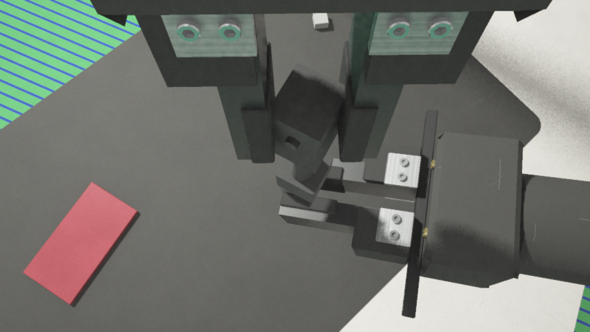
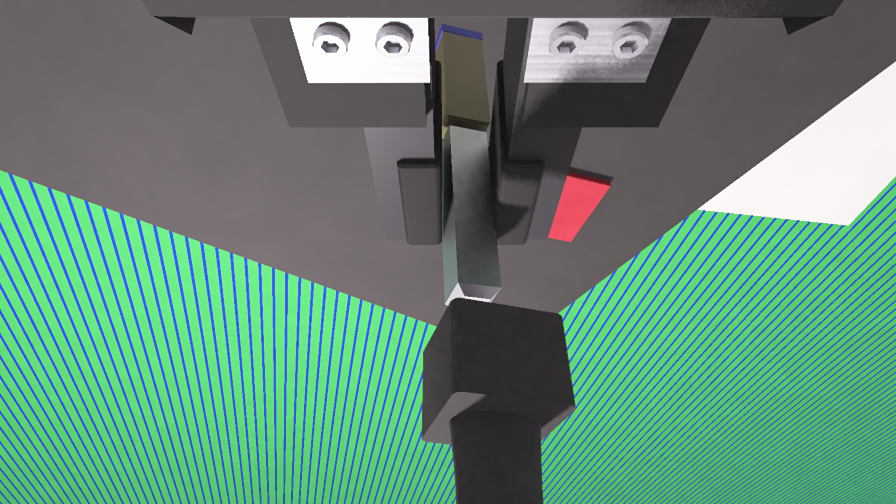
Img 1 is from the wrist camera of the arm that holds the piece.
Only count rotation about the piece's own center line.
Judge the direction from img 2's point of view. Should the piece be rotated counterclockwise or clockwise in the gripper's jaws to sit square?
counterclockwise
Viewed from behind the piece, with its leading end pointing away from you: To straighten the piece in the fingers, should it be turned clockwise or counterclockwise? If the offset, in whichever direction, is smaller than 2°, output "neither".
counterclockwise
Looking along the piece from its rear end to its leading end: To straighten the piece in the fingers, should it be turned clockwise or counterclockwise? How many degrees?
counterclockwise, 29°
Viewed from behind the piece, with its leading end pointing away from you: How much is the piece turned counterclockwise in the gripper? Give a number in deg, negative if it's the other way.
-29
